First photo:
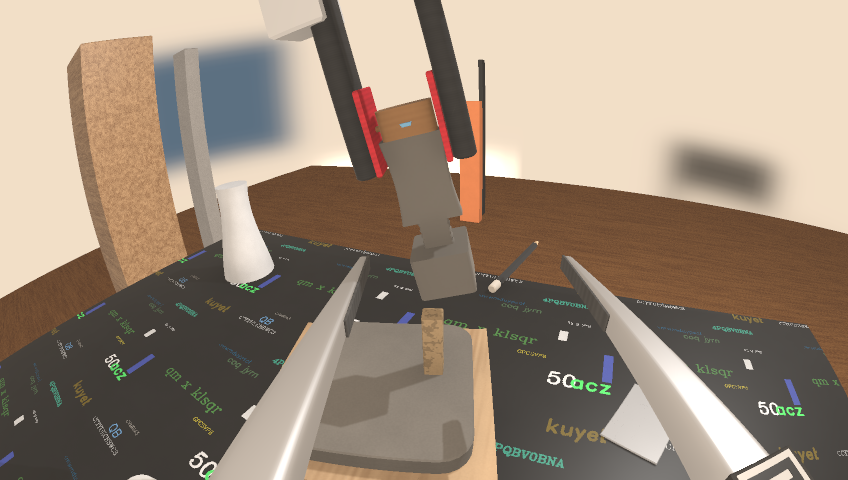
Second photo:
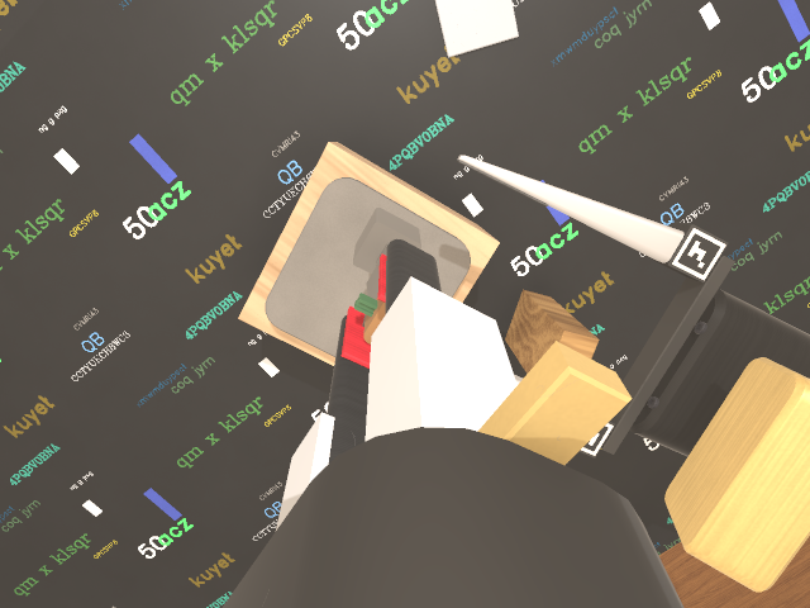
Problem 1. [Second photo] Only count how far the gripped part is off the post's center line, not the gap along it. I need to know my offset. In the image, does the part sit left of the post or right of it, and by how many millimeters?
Right of it, 2.8 mm

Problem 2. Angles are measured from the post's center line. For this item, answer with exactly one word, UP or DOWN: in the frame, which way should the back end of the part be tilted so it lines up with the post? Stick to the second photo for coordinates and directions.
UP

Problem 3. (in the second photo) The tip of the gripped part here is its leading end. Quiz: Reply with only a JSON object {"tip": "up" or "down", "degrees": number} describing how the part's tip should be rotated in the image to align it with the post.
{"tip": "down", "degrees": 12}

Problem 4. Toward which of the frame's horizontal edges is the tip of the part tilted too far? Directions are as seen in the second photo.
Toward the top edge

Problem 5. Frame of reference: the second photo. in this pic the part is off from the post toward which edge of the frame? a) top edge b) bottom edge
a

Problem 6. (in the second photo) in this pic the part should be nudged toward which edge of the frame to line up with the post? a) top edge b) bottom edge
b
